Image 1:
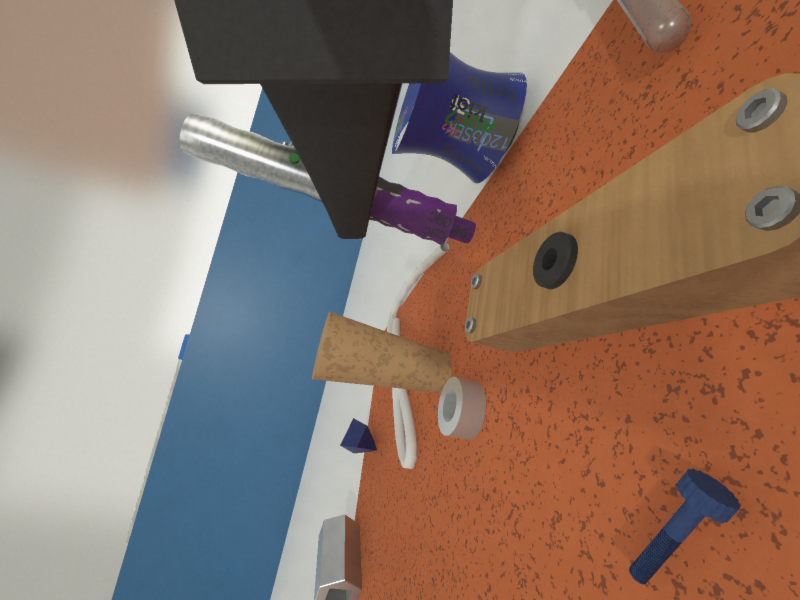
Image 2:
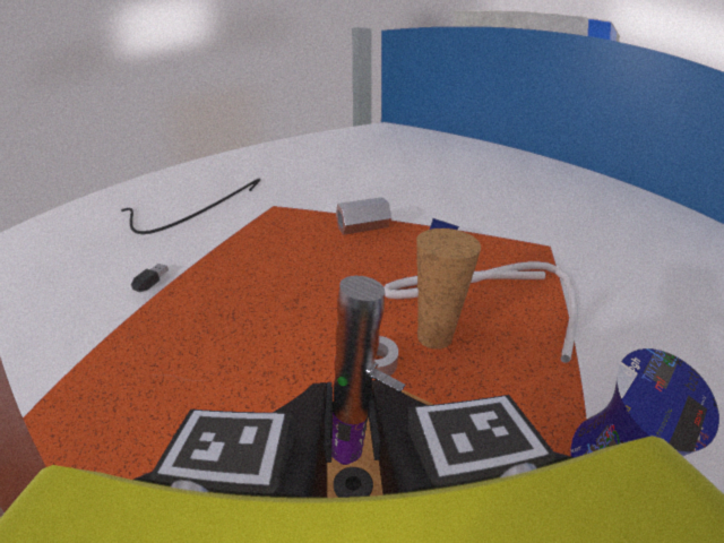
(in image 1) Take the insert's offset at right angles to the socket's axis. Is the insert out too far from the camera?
No
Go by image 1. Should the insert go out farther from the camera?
Yes
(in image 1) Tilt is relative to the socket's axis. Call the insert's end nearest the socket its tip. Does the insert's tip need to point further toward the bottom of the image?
No
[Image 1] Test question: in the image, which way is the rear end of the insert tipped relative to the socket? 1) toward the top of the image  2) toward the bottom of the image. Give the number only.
1
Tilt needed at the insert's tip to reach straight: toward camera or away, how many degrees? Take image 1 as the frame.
Away, 5°
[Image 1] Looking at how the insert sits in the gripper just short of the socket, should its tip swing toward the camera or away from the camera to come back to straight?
Its tip should swing 5° away from the camera.
